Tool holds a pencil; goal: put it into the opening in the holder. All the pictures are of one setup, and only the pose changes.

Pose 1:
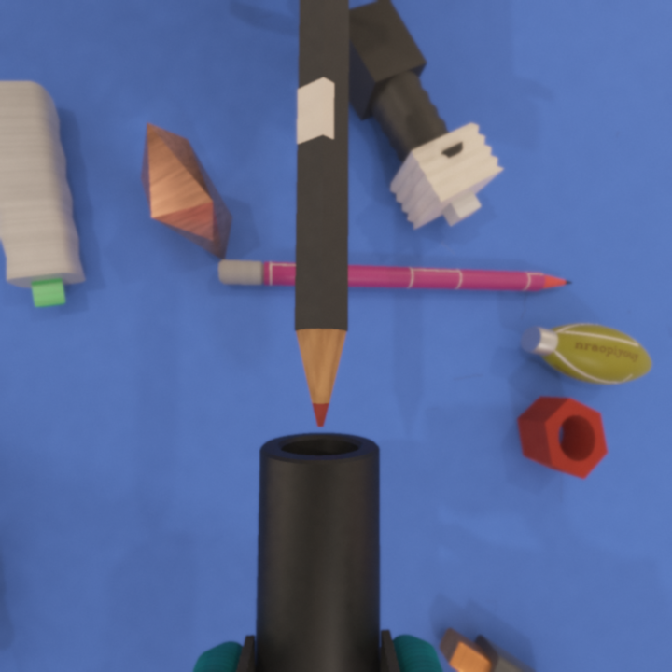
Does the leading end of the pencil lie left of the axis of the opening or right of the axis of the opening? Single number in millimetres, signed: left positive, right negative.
0.0

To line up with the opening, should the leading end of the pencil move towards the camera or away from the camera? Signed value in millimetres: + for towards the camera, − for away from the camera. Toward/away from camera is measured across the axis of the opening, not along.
0.0

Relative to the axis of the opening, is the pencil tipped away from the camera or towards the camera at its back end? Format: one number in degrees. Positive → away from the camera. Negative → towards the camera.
0
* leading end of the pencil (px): x=320, y=426
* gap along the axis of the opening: 2.7 mm

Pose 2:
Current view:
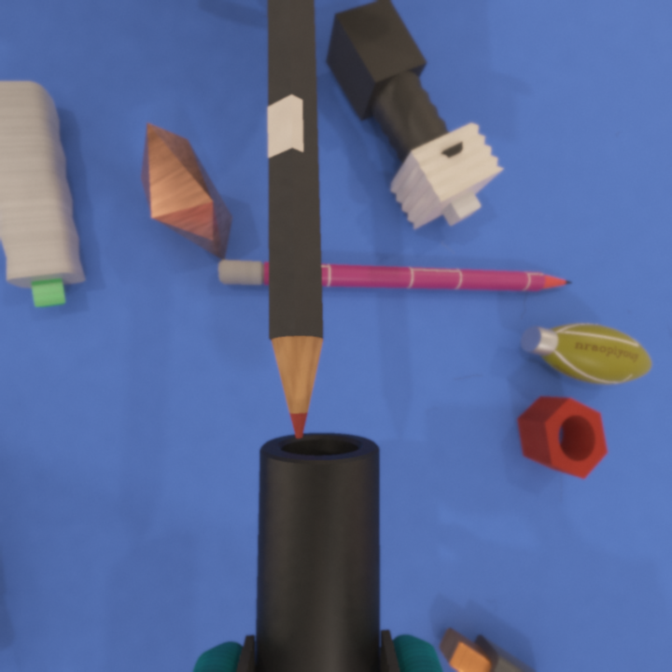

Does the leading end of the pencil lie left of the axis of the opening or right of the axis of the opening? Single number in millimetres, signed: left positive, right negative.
3.3

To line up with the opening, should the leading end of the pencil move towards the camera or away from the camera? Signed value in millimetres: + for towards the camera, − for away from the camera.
-1.2

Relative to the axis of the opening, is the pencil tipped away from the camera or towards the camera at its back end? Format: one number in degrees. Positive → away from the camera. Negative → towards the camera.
4
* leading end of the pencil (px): x=299, y=437
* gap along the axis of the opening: 1.3 mm

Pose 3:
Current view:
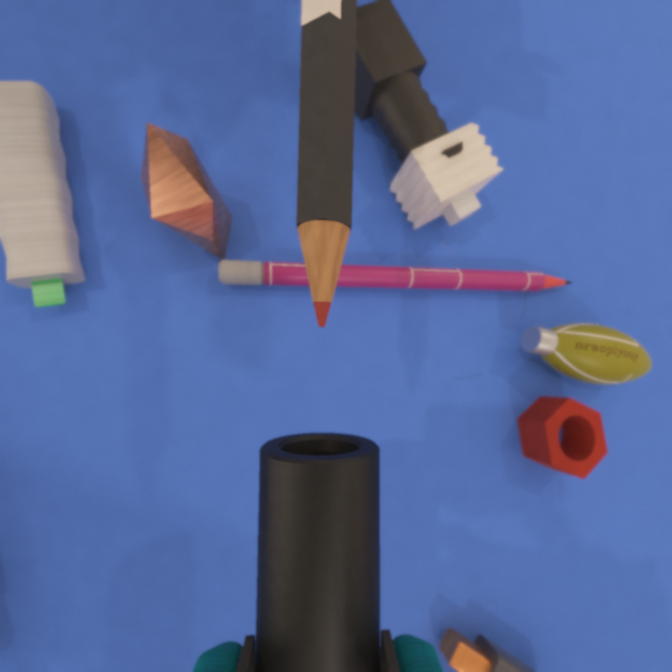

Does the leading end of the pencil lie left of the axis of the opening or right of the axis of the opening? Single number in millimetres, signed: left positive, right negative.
0.0

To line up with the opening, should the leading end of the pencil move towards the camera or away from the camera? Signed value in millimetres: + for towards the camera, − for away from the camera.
-1.9

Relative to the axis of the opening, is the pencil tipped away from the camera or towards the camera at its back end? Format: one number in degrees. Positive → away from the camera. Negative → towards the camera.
-3
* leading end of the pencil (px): x=321, y=326
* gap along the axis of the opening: 18.5 mm
